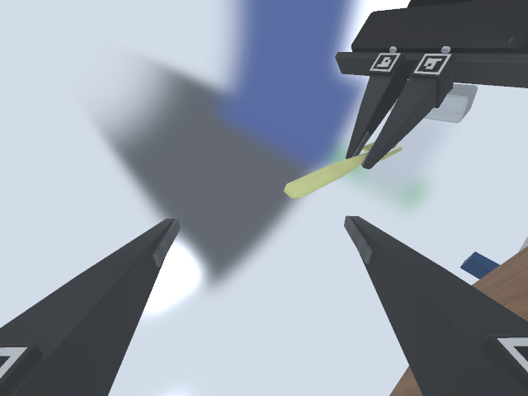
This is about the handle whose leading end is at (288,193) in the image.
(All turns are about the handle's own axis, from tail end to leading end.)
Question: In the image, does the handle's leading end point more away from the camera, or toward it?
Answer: toward

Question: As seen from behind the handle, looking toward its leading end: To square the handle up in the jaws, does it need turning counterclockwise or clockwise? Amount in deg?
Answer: clockwise, 15.5°

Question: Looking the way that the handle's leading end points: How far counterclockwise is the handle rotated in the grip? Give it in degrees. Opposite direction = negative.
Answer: 15.5

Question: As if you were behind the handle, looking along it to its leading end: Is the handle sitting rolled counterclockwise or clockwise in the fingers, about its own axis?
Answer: counterclockwise
